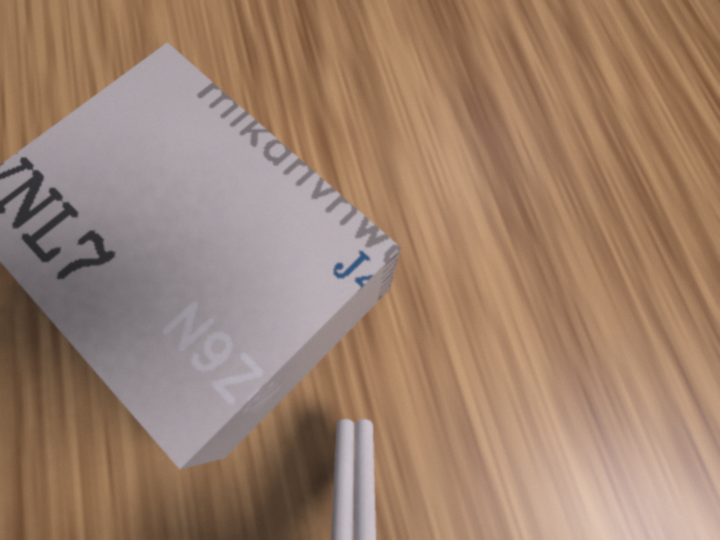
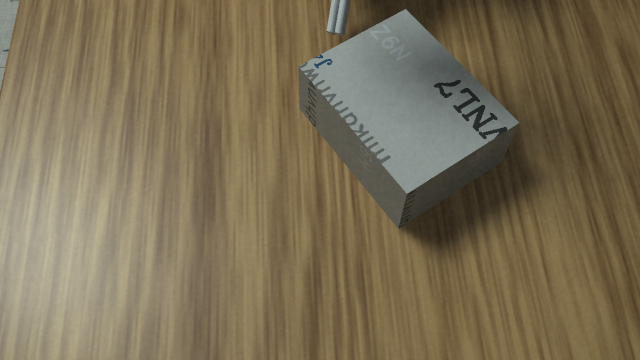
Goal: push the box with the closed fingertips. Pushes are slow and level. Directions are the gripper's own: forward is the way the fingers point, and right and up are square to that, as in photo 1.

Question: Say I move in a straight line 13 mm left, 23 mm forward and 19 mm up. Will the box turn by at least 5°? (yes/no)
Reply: yes

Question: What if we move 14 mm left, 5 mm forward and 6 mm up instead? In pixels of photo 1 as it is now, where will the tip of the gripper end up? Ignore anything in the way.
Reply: (299, 407)
